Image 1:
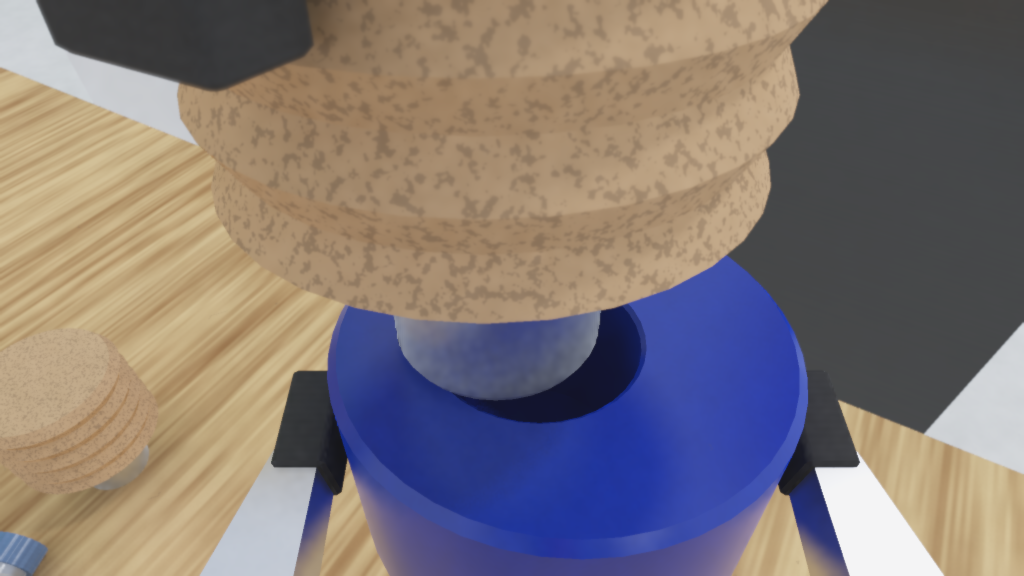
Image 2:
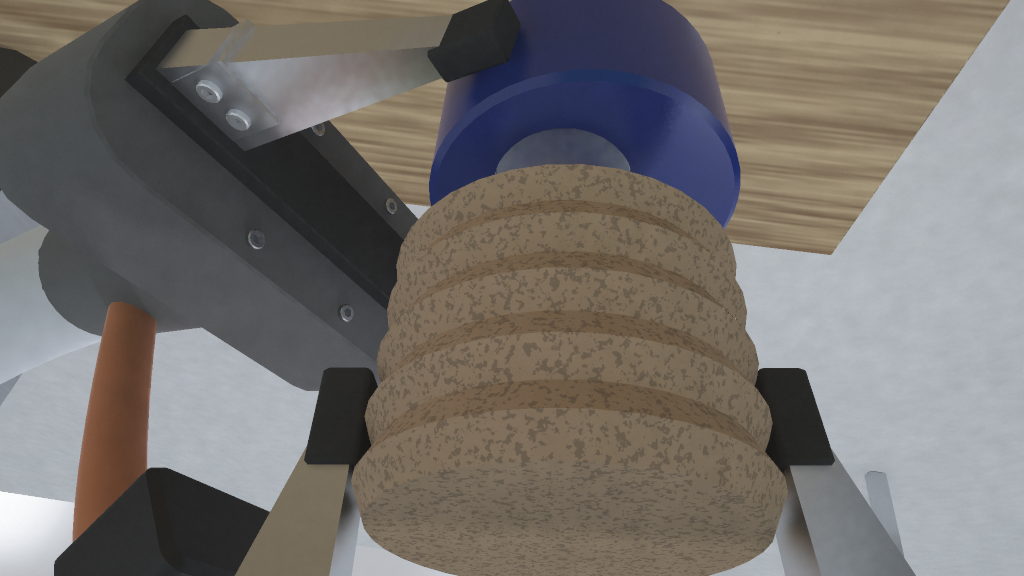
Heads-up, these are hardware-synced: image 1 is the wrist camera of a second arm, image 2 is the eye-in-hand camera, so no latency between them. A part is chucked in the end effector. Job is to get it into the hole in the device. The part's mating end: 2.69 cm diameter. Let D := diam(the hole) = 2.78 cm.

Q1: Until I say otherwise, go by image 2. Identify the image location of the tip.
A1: (562,181)
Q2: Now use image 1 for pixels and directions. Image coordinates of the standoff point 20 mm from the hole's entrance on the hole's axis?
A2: (540,209)
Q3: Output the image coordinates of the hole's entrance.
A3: (536,334)
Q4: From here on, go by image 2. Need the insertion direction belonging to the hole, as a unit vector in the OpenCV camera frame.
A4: [0.04, -0.79, 0.61]
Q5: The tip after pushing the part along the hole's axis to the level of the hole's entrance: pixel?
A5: (562,180)
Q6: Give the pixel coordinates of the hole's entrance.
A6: (566,200)
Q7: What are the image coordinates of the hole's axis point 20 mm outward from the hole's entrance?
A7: (566,276)
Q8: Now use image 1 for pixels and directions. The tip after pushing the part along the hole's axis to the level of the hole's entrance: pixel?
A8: (497,326)
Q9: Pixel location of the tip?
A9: (497,325)
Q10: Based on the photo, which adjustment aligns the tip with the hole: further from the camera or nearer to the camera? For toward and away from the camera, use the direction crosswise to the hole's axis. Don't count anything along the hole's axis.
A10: Nearer
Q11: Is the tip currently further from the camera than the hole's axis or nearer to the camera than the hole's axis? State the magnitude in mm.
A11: Further, 2 mm
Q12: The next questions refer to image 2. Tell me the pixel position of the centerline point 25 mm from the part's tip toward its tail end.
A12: (562,280)
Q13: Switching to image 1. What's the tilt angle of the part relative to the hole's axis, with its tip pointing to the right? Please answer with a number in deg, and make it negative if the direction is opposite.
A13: 0
